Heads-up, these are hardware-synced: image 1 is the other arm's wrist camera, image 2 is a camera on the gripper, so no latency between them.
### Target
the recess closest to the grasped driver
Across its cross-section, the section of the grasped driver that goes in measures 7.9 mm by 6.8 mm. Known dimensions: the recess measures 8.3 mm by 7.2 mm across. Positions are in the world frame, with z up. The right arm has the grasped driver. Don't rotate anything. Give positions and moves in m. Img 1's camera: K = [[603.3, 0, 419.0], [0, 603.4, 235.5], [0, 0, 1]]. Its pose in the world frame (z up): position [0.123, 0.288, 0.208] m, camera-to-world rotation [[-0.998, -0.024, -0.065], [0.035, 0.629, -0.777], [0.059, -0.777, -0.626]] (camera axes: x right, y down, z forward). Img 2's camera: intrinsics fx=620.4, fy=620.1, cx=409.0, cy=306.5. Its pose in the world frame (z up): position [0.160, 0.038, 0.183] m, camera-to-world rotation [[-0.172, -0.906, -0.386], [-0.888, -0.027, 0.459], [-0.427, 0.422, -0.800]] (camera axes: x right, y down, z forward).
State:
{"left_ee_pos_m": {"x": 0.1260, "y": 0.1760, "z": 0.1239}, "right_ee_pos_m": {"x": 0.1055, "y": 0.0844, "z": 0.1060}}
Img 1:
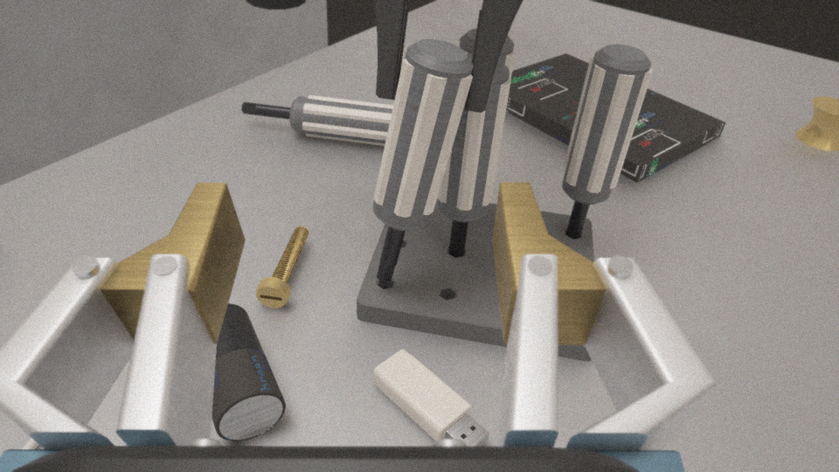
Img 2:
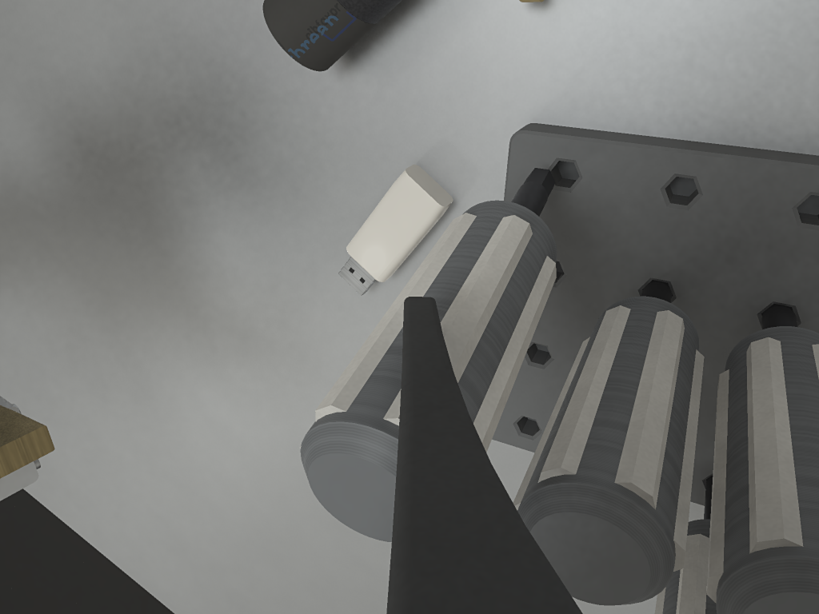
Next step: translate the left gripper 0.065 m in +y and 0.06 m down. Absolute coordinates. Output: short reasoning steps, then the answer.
Now at {"x": 0.1260, "y": 0.1760, "z": 0.1239}
Move by {"x": 0.0000, "y": 0.0650, "z": -0.0600}
x: 0.1260 + 0.0000 = 0.1260
y: 0.1760 + 0.0650 = 0.2410
z: 0.1239 - 0.0600 = 0.0639
So: {"x": 0.1260, "y": 0.2410, "z": 0.0639}
